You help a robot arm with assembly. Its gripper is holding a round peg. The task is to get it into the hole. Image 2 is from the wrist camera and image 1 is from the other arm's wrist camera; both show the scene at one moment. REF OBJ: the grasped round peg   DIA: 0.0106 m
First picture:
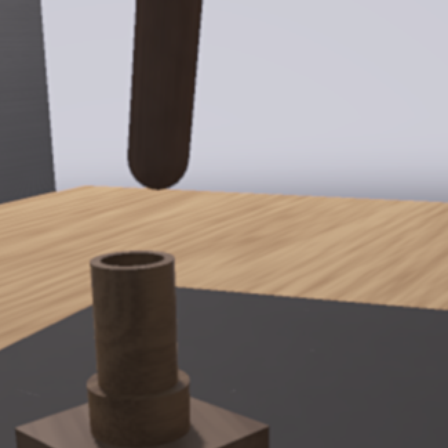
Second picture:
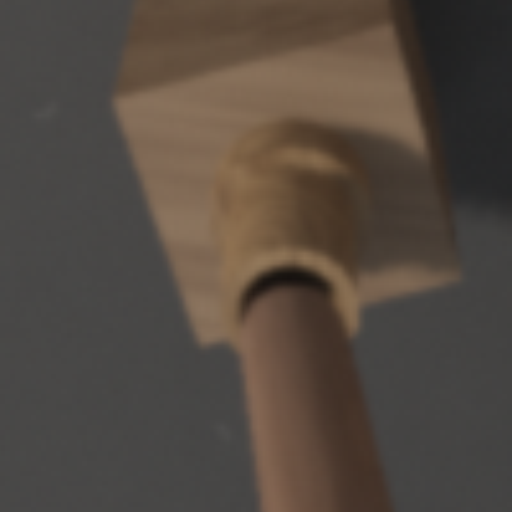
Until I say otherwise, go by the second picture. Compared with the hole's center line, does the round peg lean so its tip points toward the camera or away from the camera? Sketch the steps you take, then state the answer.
Tip at (290, 319)
30 mm back along its center line: (315, 451)
If it were straight, that would be at (287, 476)
The difference has a component of 24.4 px toward the camera
At about 9.75 px/mm, that's 24.4 / 9.75 = 2.5 mm
Its rear end leans asin(2.5 / 30) = 5° that way, so its tip points away from the camera
Final answer: away
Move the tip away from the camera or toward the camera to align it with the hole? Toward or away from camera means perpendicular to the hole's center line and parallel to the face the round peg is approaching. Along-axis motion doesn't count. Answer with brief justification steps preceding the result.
The second picture: tip at (290, 319), hole at (290, 311)
The first picture: tip at (156, 189), hole at (132, 259)
Let g be the gap along the axis, d the offset away from the second picture's camera, and s the offset to the right in the second picture
s ≈ 0.0 mm
In the second picture it looks 0.7 mm out along the axis: 0.46 g + 0.89 d = 0.7
In the first picture it looks 11.5 mm out along the axis: 0.98 g - 0.08 d - 0.2 s = 11.5
Solving: g = 11.3 mm, d = -5.1 mm
Final answer: away
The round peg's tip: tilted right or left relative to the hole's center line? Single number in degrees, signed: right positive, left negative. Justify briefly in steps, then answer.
Tip at (290, 319)
30 mm back along its center line: (315, 451)
If it were straight, that would be at (287, 476)
The difference has a component of 27.4 px right
At about 11.42 px/mm, that's 27.4 / 11.42 = 2.4 mm
Its rear end leans asin(2.4 / 30) = 5° that way, so its tip points left
Final answer: -5
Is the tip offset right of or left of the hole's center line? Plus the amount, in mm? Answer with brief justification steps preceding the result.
Tip at (290, 319), hole at (290, 311)
Gap along the axis ≈ 11.4 mm
Pushed straight in, it lands at (291, 269)
Its miss has a component of 0.5 px right
Scale that way ≈ 9.42 px/mm
Offset = 0.5 / 9.42 = 0.1 mm
Final answer: 0.1 mm right
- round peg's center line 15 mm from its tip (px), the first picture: (162, 95)
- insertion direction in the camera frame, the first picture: [0.04, 0.92, 0.38]
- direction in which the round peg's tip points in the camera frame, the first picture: [-0.06, 0.91, 0.42]
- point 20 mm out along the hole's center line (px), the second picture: (288, 404)
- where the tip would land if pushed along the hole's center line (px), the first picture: (158, 255)
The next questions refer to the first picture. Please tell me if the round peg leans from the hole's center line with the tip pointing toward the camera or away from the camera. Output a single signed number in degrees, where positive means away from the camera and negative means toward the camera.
+2
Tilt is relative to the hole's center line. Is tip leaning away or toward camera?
away
